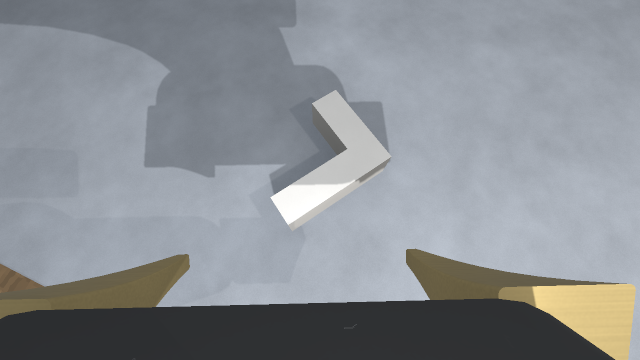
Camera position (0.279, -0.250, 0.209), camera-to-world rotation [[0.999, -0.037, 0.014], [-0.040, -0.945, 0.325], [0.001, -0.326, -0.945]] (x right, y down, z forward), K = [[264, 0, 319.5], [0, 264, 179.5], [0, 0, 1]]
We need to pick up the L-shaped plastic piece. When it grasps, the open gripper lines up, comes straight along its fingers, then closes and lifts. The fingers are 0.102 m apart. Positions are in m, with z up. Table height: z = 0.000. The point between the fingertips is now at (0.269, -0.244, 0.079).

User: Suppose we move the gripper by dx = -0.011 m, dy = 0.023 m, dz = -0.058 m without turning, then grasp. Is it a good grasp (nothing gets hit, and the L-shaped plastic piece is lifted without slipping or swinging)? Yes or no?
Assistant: No

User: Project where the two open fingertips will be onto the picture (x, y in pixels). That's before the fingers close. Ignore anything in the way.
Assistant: (216, 230) and (360, 226)

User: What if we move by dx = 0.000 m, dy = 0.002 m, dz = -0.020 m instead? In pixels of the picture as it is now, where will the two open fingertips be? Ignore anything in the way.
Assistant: (207, 258) and (394, 253)

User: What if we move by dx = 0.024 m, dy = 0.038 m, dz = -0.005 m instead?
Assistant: (248, 185) and (437, 181)

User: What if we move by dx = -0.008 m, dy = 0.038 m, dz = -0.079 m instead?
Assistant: (231, 215) and (358, 212)

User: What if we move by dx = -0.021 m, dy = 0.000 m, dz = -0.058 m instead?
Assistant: (198, 265) and (349, 261)
